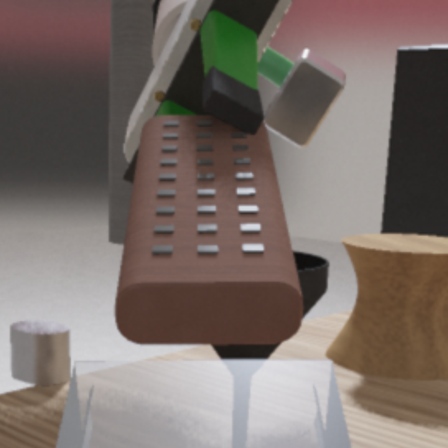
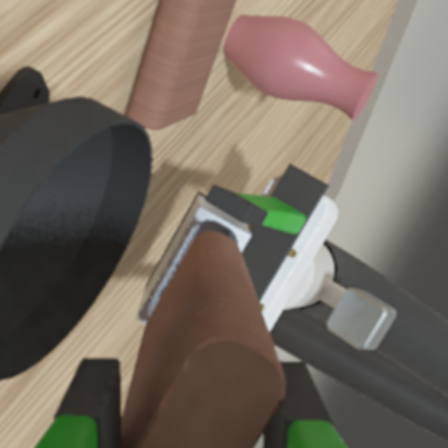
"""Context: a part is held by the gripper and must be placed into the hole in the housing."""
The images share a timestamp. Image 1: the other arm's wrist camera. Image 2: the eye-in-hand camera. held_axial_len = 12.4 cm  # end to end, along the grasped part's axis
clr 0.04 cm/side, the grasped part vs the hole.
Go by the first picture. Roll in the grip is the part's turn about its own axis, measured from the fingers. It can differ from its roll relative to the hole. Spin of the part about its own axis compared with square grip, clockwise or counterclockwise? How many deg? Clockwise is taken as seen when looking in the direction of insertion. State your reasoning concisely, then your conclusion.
Across its tip, its midline runs from (117, 316) to (300, 314)
Square in the fingers, that would run from (126, 277) to (287, 351)
So it's rolled about 29° clockwise
=> 29° clockwise
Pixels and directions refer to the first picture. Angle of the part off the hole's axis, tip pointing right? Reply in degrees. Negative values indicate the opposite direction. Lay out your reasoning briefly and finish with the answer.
Tip at (208, 315)
50 mm back along its center line: (206, 226)
If it were straight, that would be at (207, 226)
The difference has a component of 0.9 px left
At about 3.47 px/mm, that's 0.9 / 3.47 = 0.3 mm
Its back end leans asin(0.3 / 50) = 0° that way
=> 0
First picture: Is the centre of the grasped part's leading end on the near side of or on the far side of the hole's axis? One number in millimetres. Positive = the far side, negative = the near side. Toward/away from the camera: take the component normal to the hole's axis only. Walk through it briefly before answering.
Tip at (208, 315), hole at (202, 405)
Gap along the axis ≈ 37.0 mm
Pushed straight in, it lands at (210, 408)
Its miss has a component of 3.8 px to the far side
Scale that way ≈ 3.92 px/mm
Offset = 3.8 / 3.92 = 1.0 mm
=> 1.0
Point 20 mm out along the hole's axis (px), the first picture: (202, 351)
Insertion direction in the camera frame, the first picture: [-0.02, 0.56, -0.83]
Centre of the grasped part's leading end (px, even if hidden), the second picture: (192, 294)
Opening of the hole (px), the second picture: (192, 278)
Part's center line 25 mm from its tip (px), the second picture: (191, 313)
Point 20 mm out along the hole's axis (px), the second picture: (192, 289)
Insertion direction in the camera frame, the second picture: [0.03, -0.18, 0.98]
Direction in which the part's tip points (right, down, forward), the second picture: [0.04, -0.18, 0.98]
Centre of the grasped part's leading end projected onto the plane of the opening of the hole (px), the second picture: (192, 273)
